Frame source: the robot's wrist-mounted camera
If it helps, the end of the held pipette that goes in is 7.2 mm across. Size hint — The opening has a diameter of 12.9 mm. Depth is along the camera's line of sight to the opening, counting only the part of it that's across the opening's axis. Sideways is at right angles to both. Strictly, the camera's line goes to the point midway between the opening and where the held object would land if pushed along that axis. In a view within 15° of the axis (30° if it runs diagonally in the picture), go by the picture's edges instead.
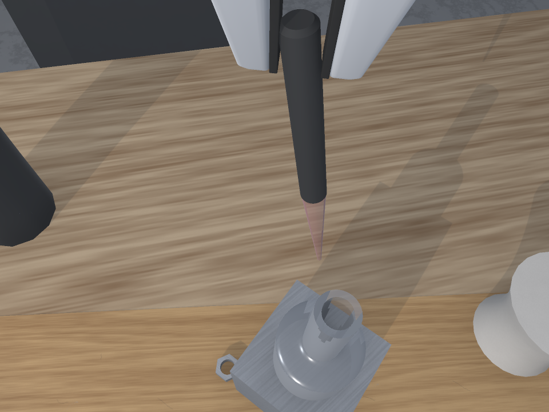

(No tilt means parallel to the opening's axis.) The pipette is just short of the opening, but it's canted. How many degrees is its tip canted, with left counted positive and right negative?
-9°
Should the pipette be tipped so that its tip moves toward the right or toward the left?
Its tip should move toward the left.
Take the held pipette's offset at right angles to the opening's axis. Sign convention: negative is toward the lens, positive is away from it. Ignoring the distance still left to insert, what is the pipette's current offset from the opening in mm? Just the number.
12.9
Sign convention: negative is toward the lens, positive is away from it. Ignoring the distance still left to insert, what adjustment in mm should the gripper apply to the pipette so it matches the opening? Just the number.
-12.9
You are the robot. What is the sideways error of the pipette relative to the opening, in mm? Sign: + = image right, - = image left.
-14.7 mm
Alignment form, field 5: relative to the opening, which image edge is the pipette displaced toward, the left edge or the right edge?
Left edge
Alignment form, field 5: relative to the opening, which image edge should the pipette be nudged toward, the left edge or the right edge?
Right edge
